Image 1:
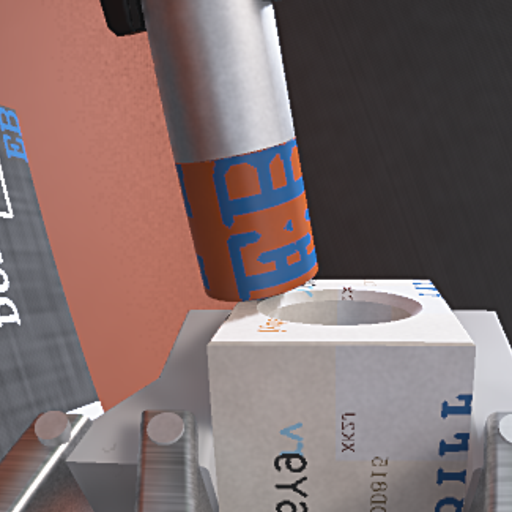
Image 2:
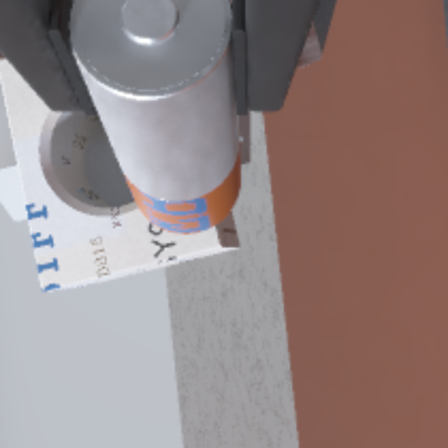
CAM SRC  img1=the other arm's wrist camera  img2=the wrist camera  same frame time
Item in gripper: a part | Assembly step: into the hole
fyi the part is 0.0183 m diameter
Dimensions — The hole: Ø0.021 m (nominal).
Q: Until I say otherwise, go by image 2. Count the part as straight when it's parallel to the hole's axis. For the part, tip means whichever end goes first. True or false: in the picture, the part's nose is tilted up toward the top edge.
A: False
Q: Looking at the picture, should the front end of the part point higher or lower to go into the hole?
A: higher
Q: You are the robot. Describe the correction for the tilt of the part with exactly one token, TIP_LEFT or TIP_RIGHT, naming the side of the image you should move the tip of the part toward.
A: TIP_RIGHT
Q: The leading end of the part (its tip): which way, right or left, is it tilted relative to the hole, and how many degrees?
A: Left, 6°
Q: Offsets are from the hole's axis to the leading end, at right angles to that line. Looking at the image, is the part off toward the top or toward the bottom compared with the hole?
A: It's off toward the bottom of the image.
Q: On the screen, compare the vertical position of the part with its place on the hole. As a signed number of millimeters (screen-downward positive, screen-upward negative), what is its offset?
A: +6.1 mm
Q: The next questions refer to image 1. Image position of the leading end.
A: (261, 279)
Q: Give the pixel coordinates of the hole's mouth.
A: (339, 305)
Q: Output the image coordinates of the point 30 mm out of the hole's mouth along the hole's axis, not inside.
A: (339, 94)
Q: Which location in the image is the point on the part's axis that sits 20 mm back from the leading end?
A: (236, 156)
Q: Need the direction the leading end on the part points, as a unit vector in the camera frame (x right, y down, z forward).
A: [0.15, 0.86, 0.48]
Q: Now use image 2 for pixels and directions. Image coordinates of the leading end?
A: (186, 180)
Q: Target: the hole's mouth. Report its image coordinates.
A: (106, 146)
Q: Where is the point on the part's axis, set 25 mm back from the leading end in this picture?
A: (176, 133)
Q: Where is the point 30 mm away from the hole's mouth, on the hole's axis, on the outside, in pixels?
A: (55, 126)
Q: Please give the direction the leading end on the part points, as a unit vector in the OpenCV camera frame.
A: [0.00, 0.37, 0.93]
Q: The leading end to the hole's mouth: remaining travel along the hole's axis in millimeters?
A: 2.1 mm
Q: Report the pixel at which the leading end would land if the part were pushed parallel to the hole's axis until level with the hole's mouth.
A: (188, 181)
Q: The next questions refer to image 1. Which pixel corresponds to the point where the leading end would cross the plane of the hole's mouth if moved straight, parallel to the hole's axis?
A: (261, 292)
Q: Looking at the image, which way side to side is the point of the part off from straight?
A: Right
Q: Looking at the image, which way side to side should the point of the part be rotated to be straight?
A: Left
